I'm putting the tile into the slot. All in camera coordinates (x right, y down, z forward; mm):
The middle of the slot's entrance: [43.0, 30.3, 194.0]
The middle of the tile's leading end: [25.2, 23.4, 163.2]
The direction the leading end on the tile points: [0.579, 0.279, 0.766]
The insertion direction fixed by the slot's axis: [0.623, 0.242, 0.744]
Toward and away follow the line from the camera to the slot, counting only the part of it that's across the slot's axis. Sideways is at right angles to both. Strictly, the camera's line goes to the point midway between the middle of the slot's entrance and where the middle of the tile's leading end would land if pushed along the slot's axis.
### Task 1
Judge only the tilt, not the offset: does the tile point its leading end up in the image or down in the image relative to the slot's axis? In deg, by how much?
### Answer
down, 3°
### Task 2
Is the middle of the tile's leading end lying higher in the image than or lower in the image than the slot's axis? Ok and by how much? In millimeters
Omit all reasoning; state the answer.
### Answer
lower, 1 mm
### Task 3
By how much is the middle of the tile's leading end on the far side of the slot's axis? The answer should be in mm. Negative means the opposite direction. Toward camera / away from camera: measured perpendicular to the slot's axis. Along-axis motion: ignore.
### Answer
-6
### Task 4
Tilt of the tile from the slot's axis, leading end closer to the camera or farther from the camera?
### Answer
farther
